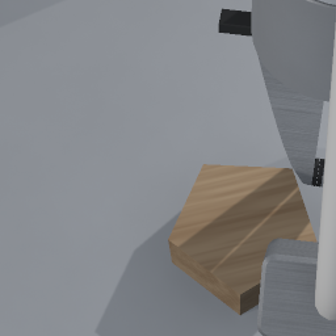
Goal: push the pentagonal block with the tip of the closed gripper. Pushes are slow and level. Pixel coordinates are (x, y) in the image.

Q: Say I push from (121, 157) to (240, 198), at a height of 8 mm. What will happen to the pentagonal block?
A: It slides, and turns clockwise by about 30° (seen from above).
